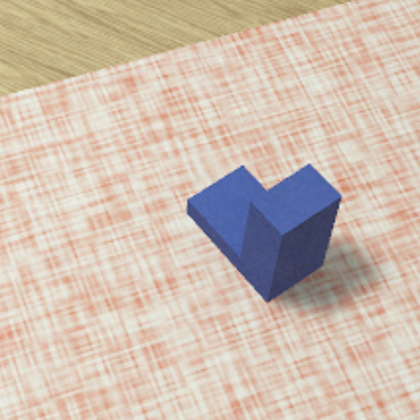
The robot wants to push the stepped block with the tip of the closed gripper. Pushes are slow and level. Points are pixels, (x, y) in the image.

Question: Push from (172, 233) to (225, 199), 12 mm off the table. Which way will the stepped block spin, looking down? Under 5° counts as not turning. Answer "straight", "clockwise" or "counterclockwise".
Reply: clockwise
